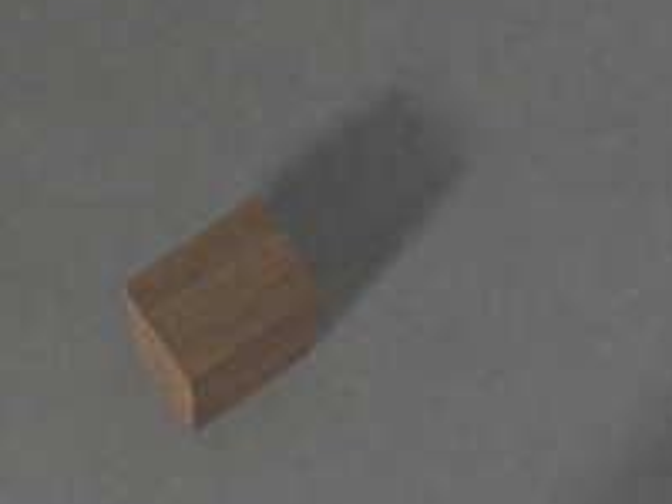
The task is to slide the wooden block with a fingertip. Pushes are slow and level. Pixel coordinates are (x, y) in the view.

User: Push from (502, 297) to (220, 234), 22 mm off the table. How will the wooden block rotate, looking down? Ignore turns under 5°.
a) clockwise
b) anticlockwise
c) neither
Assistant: b
